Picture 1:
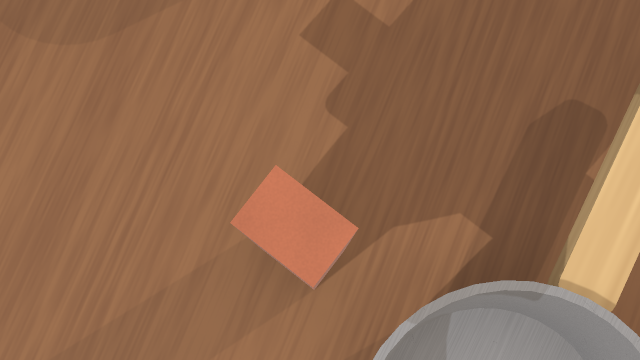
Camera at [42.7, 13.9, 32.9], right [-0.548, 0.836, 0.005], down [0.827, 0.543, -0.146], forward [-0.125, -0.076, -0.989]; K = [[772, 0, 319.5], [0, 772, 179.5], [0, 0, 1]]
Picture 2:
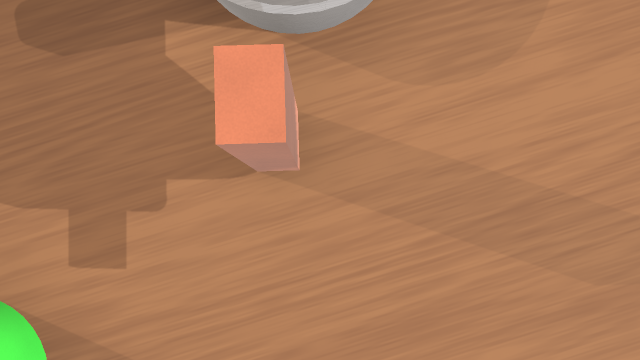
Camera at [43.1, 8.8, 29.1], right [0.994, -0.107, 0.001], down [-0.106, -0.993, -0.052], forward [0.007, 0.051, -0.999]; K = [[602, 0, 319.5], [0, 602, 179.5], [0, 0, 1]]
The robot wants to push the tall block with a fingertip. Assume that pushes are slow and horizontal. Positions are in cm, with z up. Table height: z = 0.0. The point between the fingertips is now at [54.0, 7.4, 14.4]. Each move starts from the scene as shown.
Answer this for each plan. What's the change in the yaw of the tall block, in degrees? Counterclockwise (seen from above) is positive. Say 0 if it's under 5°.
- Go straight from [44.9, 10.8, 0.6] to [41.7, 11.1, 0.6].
-21
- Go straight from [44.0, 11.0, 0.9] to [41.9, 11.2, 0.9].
-16
